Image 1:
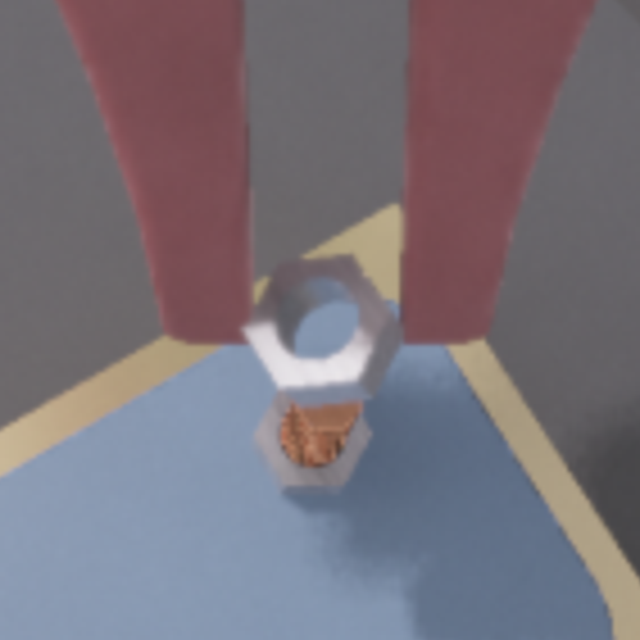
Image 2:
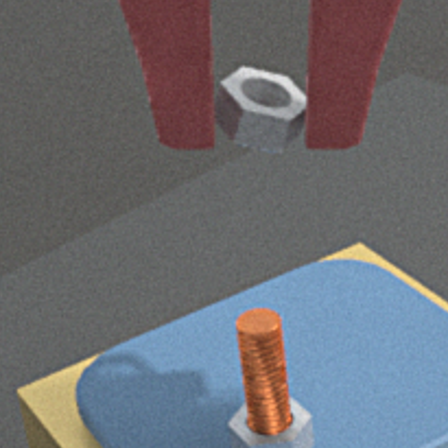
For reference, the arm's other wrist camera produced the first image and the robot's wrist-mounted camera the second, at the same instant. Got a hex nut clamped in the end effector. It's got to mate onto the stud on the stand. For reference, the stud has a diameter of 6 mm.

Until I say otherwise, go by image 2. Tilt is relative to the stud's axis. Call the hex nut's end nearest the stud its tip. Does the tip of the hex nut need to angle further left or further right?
Further right
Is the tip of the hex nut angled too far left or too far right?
Too far left
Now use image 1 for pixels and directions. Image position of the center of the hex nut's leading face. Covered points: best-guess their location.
x=335, y=342
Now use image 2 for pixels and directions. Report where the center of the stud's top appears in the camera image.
x=258, y=320
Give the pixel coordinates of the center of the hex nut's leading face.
x=254, y=127
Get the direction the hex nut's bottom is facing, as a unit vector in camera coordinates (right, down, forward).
[-0.27, 0.82, 0.51]
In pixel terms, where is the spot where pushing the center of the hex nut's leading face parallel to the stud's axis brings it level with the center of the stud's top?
x=274, y=312
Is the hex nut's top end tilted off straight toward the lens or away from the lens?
Toward the lens, 8 degrees.
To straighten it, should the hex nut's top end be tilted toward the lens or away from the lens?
Away from the lens, 8 degrees.
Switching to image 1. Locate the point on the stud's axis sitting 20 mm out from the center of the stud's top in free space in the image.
x=354, y=344
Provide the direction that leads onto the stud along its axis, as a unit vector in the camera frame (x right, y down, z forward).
[-0.09, 0.26, 0.96]
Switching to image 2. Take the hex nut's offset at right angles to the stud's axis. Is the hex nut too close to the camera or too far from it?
Too far
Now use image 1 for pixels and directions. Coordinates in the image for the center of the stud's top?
x=329, y=398
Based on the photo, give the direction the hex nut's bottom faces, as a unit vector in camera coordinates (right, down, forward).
[0.27, 0.35, 0.89]
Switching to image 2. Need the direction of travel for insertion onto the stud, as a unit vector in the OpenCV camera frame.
[0.09, 0.90, 0.43]
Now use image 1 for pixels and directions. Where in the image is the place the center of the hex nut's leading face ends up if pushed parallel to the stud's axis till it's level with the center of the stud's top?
x=304, y=415
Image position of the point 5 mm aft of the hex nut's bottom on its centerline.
x=316, y=320
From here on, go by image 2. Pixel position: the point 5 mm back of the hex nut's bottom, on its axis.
x=266, y=93
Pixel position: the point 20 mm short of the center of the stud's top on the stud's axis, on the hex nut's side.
x=242, y=183
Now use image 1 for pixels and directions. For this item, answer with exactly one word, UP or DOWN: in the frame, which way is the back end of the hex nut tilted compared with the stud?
UP
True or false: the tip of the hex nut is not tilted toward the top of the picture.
True
